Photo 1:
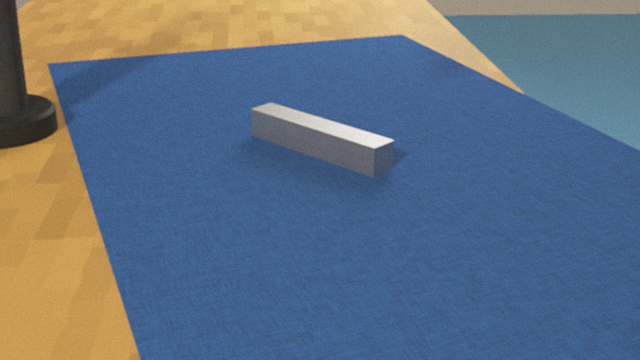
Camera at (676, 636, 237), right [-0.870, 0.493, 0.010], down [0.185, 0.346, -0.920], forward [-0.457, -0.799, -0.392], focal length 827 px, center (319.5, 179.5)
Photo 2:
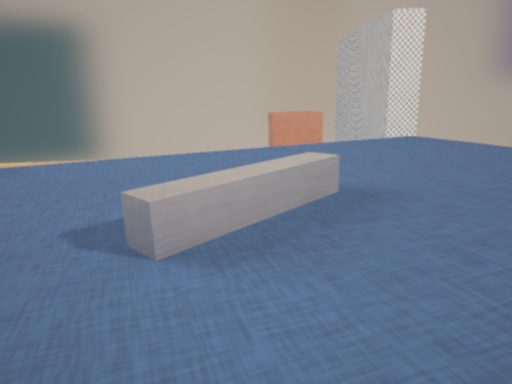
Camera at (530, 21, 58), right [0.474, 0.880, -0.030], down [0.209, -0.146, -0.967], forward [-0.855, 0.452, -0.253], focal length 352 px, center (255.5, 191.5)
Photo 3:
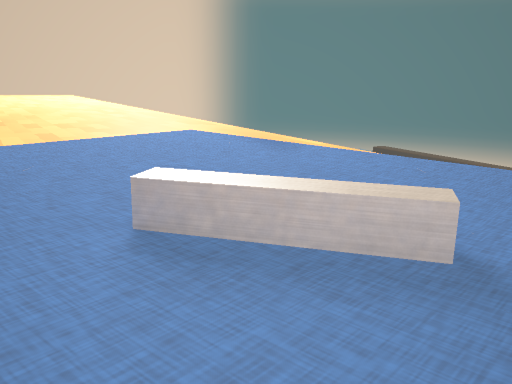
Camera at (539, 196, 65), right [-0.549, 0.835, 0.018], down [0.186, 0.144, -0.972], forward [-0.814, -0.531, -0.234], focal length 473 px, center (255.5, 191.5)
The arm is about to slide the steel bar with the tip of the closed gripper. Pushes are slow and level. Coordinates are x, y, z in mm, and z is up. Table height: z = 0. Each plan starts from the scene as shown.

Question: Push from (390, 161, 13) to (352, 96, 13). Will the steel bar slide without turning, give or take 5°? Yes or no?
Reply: No

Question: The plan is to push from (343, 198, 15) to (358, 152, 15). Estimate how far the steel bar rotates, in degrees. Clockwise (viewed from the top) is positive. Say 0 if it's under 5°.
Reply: 0

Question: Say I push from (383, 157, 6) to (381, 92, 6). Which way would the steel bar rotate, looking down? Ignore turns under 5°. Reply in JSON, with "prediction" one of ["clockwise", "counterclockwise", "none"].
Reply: {"prediction": "none"}

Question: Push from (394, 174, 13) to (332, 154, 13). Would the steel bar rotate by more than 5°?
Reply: Yes.

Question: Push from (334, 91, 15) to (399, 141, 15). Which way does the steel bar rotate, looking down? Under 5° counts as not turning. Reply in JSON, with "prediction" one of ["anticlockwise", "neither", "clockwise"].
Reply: {"prediction": "clockwise"}

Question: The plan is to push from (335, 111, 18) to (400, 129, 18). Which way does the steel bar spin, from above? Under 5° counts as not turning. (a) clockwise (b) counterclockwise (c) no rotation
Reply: a

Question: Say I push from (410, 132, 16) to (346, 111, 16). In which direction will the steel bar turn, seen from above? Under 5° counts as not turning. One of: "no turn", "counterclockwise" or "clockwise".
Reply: counterclockwise
